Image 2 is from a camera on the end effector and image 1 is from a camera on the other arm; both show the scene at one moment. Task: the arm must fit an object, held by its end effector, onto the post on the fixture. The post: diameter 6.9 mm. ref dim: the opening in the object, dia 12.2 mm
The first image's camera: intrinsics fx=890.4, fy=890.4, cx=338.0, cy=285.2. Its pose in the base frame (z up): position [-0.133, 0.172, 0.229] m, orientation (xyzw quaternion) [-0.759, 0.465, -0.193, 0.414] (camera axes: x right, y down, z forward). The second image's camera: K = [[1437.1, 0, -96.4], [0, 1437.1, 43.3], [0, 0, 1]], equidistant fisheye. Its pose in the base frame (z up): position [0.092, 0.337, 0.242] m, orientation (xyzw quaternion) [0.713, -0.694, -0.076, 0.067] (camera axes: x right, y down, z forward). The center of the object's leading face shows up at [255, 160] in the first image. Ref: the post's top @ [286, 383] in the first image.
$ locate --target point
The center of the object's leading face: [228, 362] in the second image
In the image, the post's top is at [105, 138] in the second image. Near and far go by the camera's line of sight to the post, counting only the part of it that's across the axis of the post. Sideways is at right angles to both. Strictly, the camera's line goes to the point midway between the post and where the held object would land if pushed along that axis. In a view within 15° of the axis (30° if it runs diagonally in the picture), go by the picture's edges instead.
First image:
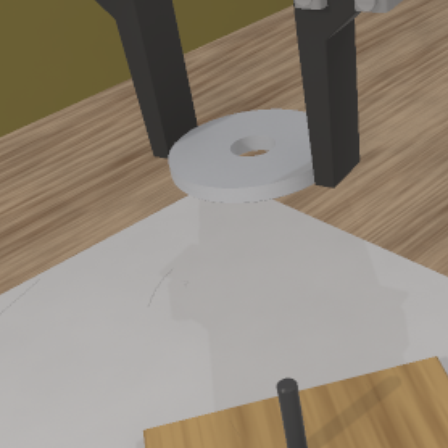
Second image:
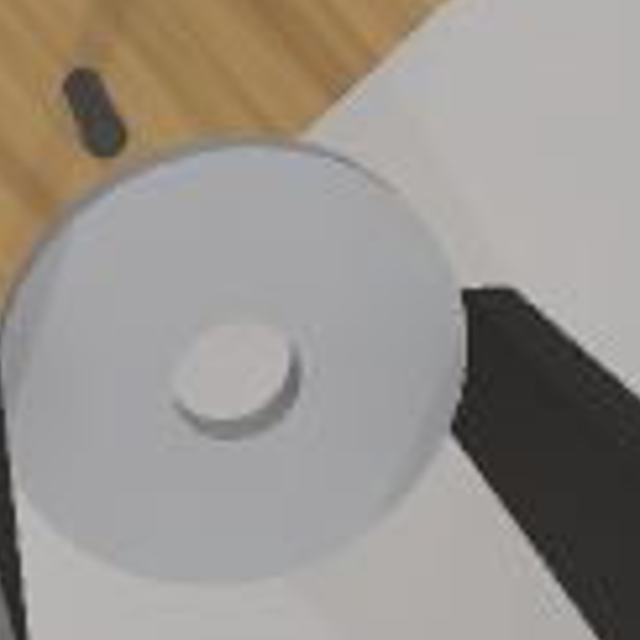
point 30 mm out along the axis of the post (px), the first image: [274, 309]
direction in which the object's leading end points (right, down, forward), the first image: [0.10, 0.81, 0.58]
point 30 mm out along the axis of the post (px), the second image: [133, 200]
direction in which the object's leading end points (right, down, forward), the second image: [0.02, -0.20, 0.98]
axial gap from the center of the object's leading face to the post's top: 81.1 mm
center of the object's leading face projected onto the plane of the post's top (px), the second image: [120, 137]
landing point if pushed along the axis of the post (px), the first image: [292, 385]

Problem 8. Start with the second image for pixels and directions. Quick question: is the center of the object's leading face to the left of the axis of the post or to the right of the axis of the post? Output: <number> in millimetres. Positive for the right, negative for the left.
+2.0

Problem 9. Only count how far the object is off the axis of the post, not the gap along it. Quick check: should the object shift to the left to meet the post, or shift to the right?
It should shift to the left.
